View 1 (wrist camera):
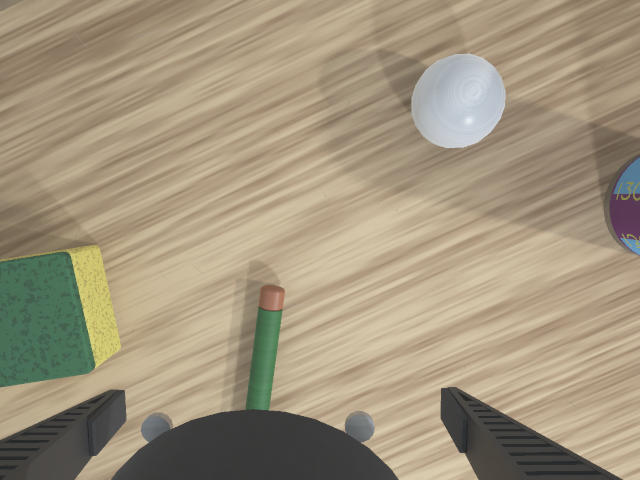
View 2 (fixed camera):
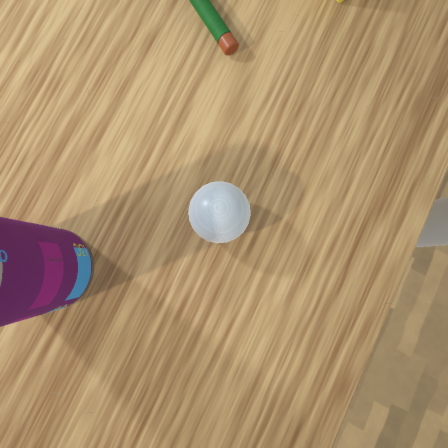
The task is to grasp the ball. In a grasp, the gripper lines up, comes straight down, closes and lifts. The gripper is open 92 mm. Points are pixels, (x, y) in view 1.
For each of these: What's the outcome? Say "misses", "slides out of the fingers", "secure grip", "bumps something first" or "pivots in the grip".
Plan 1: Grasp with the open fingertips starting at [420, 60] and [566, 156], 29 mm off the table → secure grip
